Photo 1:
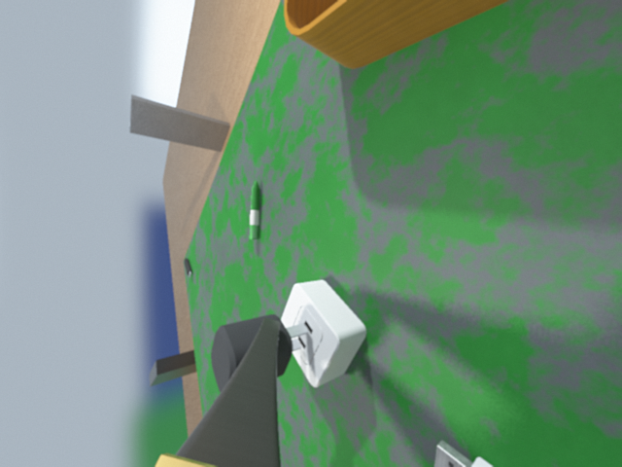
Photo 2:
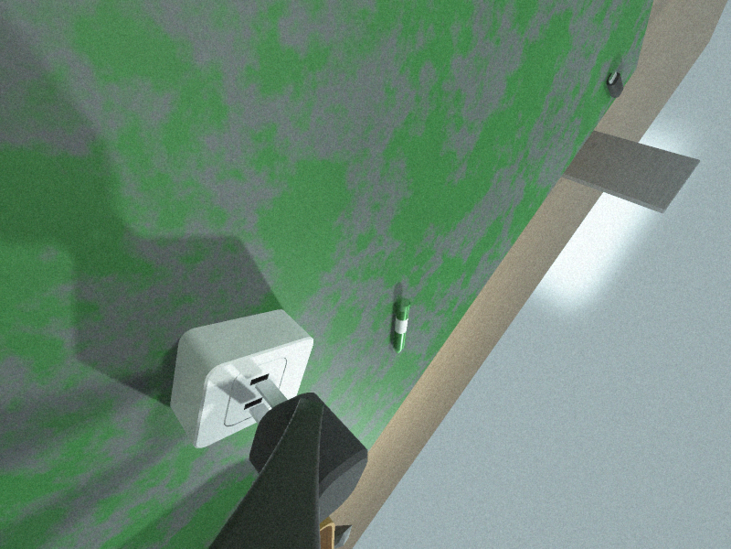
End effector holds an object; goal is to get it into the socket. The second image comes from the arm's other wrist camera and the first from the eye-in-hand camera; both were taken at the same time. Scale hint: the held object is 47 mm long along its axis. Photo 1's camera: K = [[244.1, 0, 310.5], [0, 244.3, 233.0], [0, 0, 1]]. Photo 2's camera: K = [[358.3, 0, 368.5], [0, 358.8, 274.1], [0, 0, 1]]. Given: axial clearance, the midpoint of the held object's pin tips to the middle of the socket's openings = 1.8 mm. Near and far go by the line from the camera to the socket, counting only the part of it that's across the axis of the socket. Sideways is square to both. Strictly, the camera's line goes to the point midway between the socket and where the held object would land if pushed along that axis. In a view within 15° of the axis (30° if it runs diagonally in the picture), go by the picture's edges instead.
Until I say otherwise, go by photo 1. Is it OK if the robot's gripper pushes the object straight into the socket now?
Yes. It's lined up and straight, so push it straight in.
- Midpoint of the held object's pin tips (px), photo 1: (302, 335)
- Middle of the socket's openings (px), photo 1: (305, 335)
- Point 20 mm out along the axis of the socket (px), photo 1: (274, 344)
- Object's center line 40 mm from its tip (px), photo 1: (234, 357)
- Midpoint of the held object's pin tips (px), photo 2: (258, 394)
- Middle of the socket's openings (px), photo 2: (256, 391)
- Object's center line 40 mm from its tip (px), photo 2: (324, 476)
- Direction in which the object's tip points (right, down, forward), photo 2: [-0.70, -0.49, 0.52]
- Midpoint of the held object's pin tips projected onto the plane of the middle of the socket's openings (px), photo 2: (256, 391)
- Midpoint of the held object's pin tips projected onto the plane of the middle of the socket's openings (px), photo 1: (305, 334)
